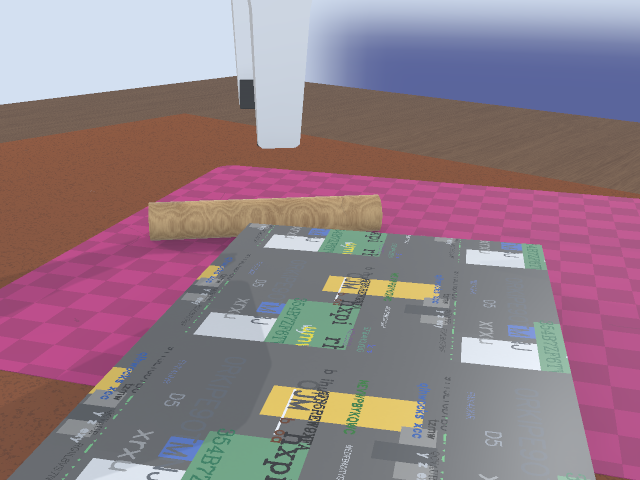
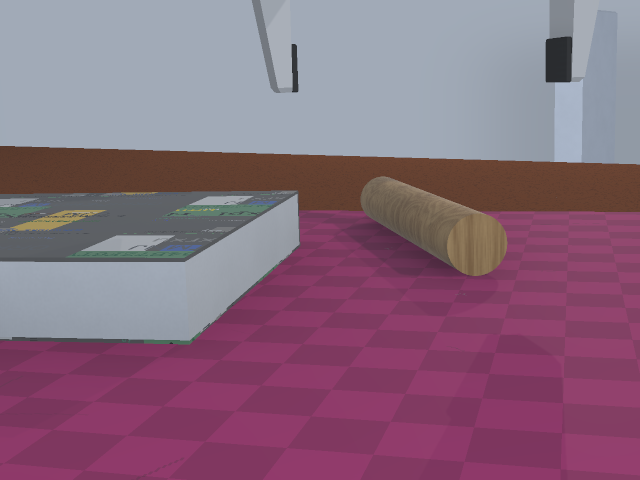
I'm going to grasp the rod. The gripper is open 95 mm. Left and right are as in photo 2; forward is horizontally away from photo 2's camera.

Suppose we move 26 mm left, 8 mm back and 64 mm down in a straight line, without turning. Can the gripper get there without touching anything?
No
